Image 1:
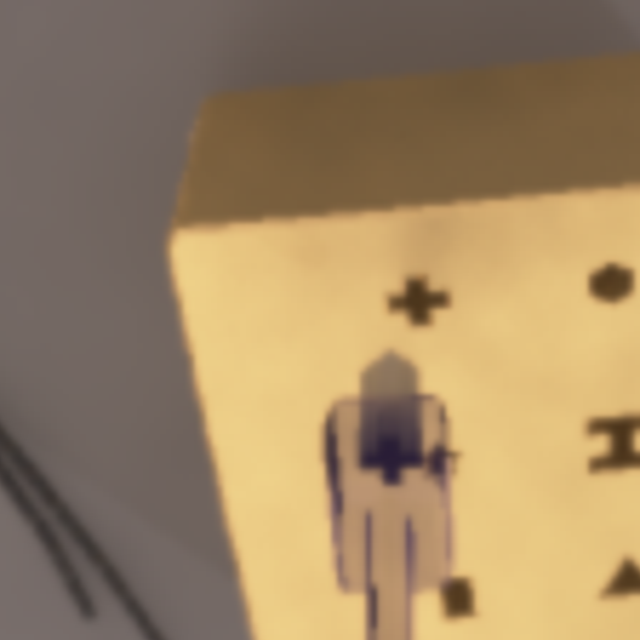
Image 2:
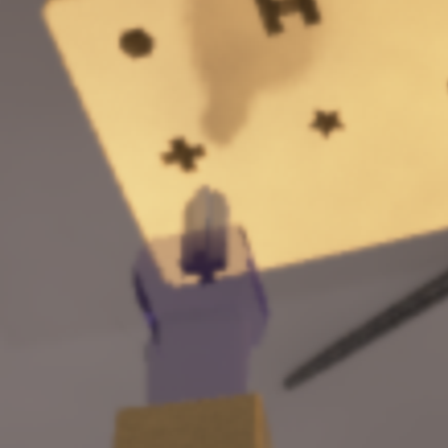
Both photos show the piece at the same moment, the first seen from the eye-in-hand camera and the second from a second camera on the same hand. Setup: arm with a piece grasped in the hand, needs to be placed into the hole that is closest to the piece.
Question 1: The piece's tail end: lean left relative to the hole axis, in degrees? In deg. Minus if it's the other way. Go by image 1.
-0.5
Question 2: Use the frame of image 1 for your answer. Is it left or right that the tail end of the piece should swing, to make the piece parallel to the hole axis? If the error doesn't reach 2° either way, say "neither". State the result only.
neither
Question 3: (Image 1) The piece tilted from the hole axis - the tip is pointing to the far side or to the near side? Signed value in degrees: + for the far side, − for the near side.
-0.9
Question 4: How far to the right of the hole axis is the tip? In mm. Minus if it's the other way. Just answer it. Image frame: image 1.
-2.9
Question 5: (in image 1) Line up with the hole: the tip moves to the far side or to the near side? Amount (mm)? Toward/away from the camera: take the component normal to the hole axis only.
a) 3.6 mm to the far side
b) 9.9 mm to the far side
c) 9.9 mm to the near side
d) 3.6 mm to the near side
d
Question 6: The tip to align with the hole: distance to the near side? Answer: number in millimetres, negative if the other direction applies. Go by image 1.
3.6
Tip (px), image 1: [390, 362]
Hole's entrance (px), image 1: [418, 302]
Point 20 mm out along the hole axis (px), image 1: [418, 411]
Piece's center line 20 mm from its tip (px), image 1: [390, 481]
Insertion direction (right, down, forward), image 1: [0.00, -0.35, 0.94]
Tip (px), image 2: [207, 194]
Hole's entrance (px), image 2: [183, 156]
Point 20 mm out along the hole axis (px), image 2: [174, 240]
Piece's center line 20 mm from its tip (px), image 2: [202, 282]
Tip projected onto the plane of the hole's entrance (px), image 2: [209, 167]
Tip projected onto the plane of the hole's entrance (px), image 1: [391, 328]
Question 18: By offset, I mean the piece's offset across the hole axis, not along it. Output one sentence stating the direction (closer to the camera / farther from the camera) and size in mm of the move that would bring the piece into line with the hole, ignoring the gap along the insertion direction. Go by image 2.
Move it 1.9 mm closer to the camera.
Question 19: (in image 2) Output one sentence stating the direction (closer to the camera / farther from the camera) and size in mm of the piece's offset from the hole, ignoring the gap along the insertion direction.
The piece is 1.9 mm farther from the camera.
